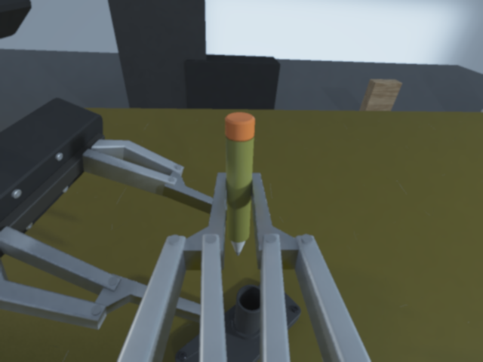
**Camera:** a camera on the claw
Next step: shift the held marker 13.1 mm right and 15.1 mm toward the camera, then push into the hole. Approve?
Not yet. Tilt the held marker's top 3° right and 3° toward the camera, pivoting on its leading end. Then make that move, and slide it straight in.
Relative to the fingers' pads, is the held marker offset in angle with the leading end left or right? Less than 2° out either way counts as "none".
none
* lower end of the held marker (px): [237, 254]
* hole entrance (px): [251, 297]
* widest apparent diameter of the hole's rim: 26 px
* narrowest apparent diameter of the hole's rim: 24 px
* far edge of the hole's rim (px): [252, 286]
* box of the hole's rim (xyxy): [238, 286, 263, 310]
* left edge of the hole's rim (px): [238, 296]
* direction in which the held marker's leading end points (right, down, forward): [-0.02, 0.82, 0.57]
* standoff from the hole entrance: 27.9 mm
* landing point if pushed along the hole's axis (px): [236, 277]
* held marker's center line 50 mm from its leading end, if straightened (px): [242, 203]
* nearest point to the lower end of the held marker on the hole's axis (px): [254, 276]
